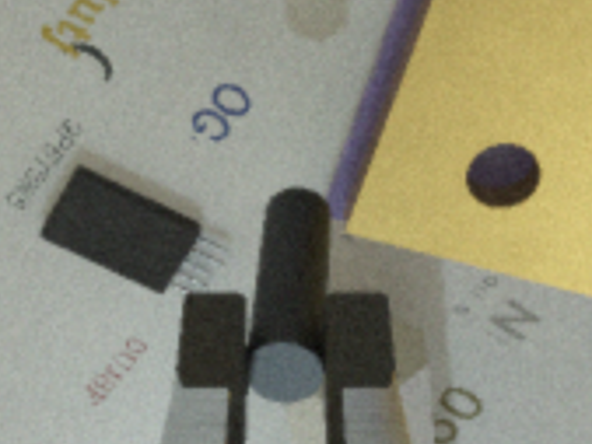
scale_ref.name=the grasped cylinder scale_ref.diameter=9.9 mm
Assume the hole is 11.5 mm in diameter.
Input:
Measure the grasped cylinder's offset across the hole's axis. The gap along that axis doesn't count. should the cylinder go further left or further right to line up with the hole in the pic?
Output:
further right
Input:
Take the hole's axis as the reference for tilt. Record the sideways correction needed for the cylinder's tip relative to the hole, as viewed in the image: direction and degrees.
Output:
Left, 4°
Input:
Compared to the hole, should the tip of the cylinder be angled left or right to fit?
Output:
Left.
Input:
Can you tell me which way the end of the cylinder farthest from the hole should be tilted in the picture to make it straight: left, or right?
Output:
Right
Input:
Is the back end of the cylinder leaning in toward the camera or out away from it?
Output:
away
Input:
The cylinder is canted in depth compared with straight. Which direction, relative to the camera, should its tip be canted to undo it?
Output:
Away from the camera
